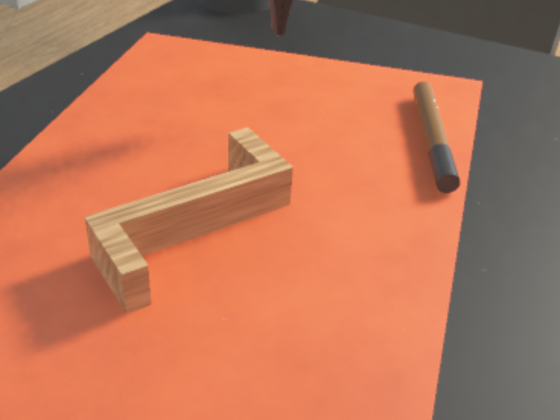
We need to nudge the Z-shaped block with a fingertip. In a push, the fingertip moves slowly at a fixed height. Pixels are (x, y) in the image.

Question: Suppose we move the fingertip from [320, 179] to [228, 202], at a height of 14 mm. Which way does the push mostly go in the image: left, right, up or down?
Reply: left

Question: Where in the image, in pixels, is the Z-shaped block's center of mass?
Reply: [193, 210]

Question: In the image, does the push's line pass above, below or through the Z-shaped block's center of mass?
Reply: Through it

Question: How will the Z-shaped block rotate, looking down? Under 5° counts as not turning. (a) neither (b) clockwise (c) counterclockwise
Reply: a
